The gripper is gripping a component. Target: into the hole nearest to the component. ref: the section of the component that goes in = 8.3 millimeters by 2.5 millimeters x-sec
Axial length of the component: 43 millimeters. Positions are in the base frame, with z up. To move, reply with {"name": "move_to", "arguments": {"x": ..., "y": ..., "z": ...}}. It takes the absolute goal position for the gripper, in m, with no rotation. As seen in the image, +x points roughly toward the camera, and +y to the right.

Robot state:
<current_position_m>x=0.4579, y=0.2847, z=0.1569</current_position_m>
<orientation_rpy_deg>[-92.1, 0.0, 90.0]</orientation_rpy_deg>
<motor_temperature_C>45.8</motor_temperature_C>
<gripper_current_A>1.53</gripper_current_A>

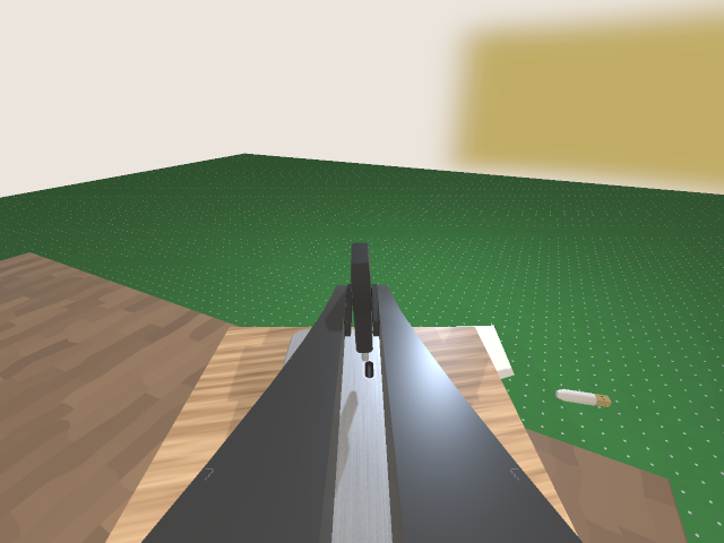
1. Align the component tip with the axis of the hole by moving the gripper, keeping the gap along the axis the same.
{"name": "move_to", "arguments": {"x": 0.4588, "y": 0.2862, "z": 0.1569}}

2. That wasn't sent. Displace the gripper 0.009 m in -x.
{"name": "move_to", "arguments": {"x": 0.4489, "y": 0.2847, "z": 0.1569}}
